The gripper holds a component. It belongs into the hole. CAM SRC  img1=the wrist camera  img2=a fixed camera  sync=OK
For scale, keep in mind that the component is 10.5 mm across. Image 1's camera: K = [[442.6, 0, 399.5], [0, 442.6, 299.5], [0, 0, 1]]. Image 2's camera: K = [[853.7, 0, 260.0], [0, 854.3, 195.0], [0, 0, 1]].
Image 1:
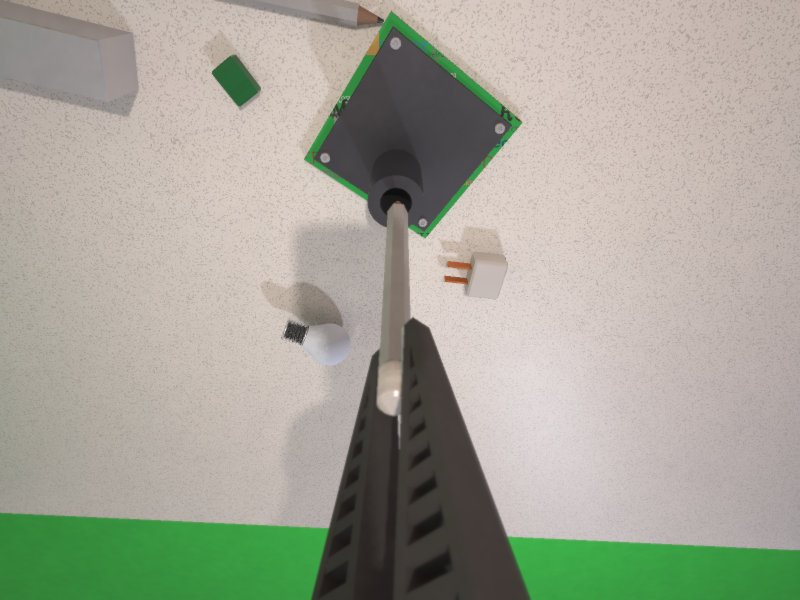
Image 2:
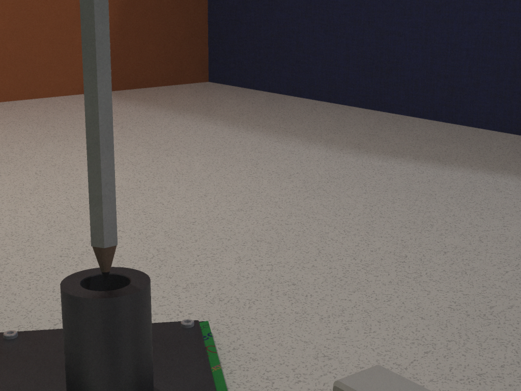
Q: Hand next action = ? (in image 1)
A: It's lined up and straight, so guide it straight in.
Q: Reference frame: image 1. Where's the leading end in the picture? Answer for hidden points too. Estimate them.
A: [397, 201]
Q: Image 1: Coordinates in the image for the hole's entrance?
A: [396, 203]
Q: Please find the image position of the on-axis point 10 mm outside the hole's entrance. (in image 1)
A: [395, 210]
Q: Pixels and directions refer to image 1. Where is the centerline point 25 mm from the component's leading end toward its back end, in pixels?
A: [397, 221]
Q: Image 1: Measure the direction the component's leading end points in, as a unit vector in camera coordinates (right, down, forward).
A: [0.00, -0.59, 0.80]
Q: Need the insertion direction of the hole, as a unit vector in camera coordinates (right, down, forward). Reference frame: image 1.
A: [0.00, -0.59, 0.81]
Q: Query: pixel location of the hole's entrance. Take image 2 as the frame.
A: [105, 281]
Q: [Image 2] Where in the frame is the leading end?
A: [106, 279]
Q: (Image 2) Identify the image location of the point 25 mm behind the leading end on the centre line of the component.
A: [103, 212]
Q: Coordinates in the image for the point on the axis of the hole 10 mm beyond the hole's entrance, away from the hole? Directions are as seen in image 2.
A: [104, 255]
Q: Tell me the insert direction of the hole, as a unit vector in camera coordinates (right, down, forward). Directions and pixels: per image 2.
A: [0.00, 0.97, 0.26]
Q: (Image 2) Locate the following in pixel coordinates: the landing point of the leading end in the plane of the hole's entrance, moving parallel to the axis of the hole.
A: [106, 280]
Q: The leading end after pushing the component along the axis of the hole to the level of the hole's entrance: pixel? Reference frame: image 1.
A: [397, 201]
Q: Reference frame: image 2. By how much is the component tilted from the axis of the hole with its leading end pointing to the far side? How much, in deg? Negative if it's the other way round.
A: 0
